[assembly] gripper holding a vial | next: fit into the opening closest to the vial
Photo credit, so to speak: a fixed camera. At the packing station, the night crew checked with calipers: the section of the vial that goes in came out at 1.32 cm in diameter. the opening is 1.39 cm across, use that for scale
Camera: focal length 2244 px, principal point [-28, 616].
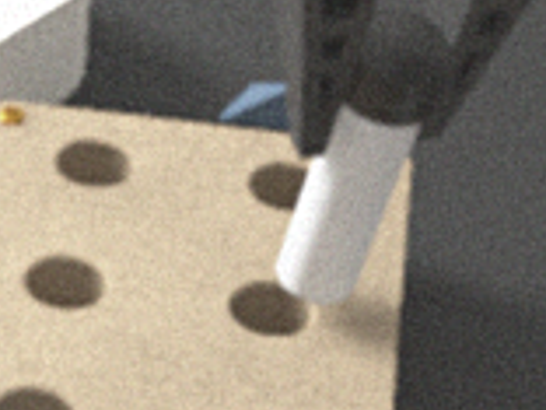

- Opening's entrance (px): [272, 307]

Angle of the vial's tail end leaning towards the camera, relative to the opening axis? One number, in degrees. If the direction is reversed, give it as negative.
8

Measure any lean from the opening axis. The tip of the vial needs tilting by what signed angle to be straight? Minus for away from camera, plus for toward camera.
+8°

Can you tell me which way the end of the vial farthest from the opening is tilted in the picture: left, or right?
Right

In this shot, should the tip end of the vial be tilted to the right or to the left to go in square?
It should be tilted to the right.
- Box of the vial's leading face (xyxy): [281, 251, 350, 305]
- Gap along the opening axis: 0.49 cm
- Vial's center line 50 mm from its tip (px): [401, 50]
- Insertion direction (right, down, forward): [-0.02, 0.68, 0.73]
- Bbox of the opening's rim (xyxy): [230, 282, 313, 334]
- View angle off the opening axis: 52°
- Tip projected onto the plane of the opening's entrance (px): [312, 301]
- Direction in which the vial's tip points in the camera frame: [-0.13, 0.55, 0.83]
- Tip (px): [315, 278]

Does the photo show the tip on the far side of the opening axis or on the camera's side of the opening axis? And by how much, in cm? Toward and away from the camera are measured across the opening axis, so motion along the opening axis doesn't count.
Far side, 0.32 cm

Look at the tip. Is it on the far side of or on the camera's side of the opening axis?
Far side
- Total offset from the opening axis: 0.72 cm
